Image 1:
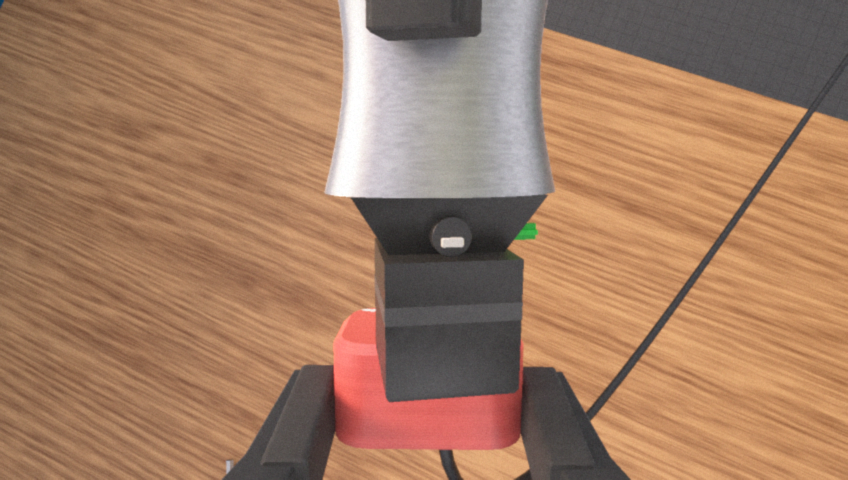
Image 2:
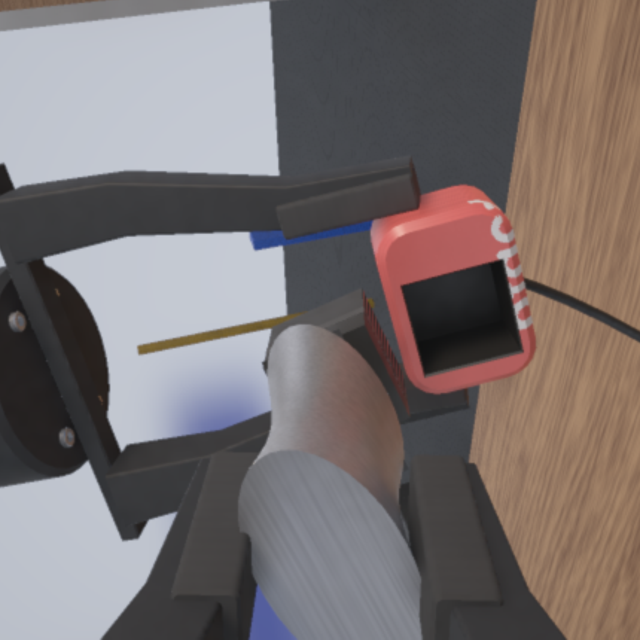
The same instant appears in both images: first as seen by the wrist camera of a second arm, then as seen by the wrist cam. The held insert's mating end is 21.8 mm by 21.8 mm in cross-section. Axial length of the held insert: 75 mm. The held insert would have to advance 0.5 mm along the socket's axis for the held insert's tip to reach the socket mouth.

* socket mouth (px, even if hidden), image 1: [443, 324]
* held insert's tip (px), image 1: [440, 370]
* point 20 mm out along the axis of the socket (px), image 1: [444, 239]
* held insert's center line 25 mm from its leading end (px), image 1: [442, 234]
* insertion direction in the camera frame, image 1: [0.00, 0.99, 0.16]
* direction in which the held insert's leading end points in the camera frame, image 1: [0.00, 0.98, 0.18]
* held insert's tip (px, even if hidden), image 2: [337, 347]
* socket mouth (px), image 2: [463, 319]
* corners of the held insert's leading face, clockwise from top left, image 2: [275, 326], [360, 289], [398, 368], [315, 402]
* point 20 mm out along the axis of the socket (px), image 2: [480, 355]
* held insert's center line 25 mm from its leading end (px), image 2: [336, 398]
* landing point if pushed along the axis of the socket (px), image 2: [337, 346]
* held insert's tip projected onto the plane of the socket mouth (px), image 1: [440, 373]
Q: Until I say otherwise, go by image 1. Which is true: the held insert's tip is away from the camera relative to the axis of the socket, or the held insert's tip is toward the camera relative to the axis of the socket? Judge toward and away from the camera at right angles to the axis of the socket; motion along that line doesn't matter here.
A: toward
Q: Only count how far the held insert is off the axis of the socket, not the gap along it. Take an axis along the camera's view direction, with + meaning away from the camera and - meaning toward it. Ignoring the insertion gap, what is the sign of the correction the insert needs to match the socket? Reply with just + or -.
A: +
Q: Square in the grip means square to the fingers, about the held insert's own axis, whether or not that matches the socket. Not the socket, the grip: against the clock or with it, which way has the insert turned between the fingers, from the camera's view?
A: against
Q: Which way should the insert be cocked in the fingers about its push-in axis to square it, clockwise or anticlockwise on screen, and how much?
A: clockwise, 26°
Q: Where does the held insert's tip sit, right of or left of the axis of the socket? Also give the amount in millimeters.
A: left, 0.5 mm
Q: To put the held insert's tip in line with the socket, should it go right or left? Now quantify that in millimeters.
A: right, 0.5 mm
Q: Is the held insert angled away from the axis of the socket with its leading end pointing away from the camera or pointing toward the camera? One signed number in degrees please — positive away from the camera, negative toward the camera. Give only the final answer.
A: 2
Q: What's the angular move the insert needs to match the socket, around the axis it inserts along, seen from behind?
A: 10 degrees clockwise
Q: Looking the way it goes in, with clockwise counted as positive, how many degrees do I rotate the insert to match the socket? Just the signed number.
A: +10
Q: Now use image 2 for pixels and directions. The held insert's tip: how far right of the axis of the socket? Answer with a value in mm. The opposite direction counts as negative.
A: -28.5
